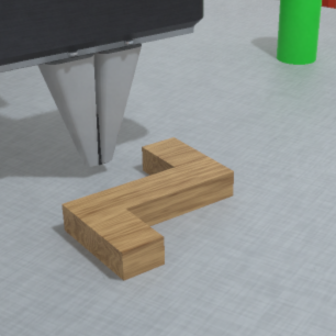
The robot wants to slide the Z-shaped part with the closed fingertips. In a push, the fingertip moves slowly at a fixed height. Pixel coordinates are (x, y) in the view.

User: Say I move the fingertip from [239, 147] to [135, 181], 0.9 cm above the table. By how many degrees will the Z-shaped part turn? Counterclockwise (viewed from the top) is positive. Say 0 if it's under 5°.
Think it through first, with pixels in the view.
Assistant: In the view, it goes mostly left.
The center of mass is at [152, 199].
The push's line passes above the center of mass.
Pushing left, above the center of mass, turns it counterclockwise.
Answer: 22
